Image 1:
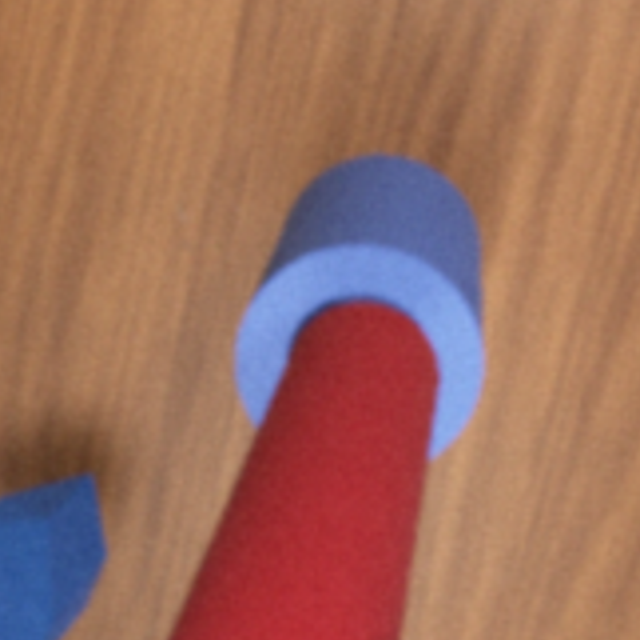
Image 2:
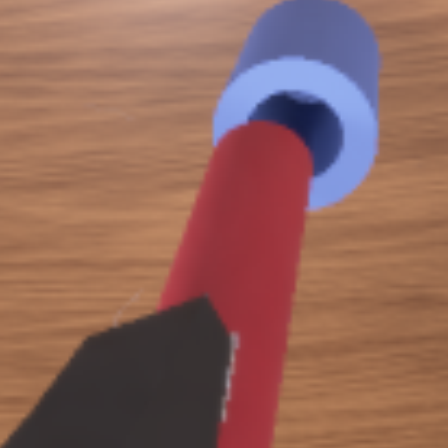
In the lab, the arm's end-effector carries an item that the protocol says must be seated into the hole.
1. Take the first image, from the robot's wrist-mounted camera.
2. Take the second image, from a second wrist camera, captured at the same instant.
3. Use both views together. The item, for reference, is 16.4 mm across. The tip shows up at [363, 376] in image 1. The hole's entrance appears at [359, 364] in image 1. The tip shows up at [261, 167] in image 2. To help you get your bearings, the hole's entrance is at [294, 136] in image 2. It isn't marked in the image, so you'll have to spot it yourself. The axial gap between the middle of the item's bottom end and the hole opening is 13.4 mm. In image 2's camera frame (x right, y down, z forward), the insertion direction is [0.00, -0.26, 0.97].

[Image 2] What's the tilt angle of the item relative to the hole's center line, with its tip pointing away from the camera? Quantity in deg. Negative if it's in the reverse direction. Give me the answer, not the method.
-2

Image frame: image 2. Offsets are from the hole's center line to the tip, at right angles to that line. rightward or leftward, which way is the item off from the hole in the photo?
leftward

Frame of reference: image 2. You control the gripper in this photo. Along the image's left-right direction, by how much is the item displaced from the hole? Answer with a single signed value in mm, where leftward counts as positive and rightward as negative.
+3.9 mm
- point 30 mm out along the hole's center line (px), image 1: [337, 478]
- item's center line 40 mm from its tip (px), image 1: [313, 554]
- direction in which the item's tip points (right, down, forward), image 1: [0.00, -0.18, 0.98]
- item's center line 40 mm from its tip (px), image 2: [227, 302]
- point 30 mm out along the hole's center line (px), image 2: [276, 212]
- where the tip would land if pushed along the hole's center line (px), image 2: [270, 136]
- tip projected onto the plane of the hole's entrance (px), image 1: [371, 332]
